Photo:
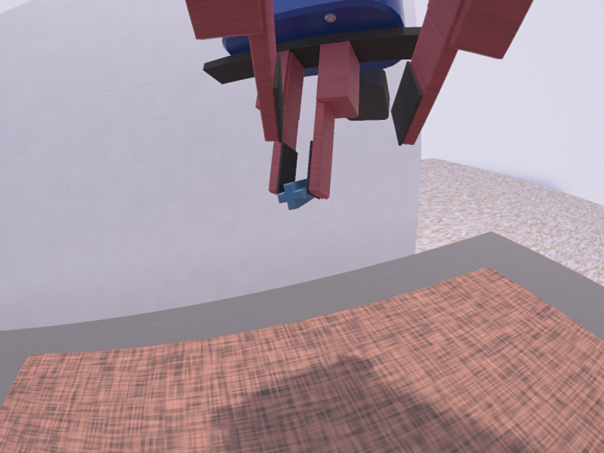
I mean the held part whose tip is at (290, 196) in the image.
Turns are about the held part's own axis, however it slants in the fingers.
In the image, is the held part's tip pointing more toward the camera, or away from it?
Toward
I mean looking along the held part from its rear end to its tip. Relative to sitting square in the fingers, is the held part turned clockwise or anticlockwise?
Clockwise
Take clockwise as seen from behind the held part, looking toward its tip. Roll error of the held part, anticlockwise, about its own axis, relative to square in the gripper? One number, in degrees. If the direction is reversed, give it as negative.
-10.3
